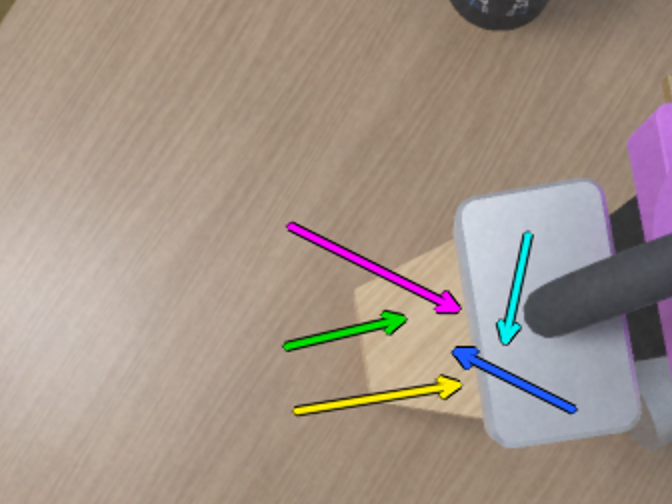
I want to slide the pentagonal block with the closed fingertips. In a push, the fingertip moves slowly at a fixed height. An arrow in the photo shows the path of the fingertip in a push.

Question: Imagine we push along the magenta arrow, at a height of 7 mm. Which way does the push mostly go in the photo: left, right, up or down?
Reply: right

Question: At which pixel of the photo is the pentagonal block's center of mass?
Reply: [436, 336]

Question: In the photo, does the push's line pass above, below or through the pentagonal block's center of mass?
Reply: Above it

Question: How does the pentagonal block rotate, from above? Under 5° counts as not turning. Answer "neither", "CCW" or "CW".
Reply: CW
